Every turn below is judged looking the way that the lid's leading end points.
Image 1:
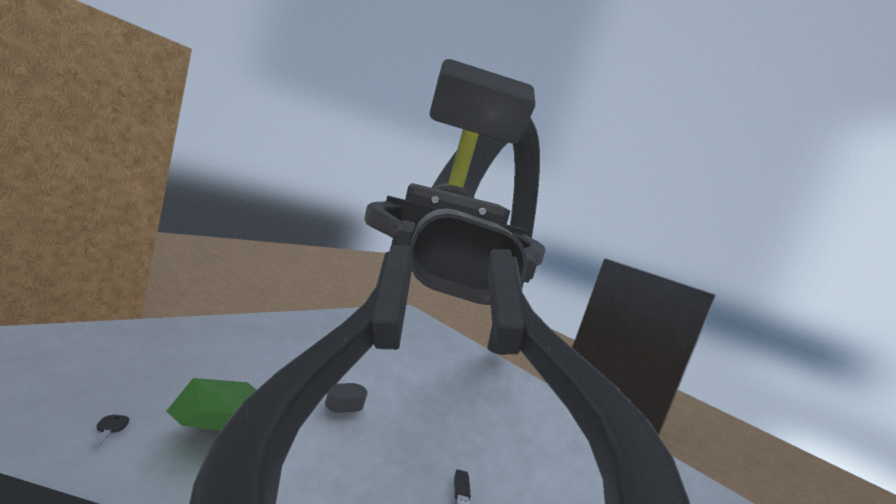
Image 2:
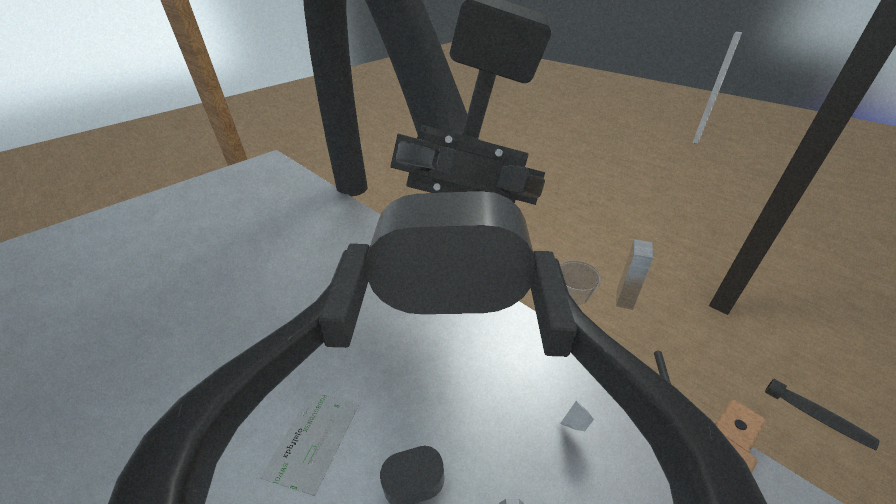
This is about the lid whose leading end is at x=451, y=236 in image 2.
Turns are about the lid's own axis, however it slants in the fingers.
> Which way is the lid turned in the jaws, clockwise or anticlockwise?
Anticlockwise
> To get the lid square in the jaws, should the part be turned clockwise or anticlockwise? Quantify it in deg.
Clockwise, 4.8 degrees
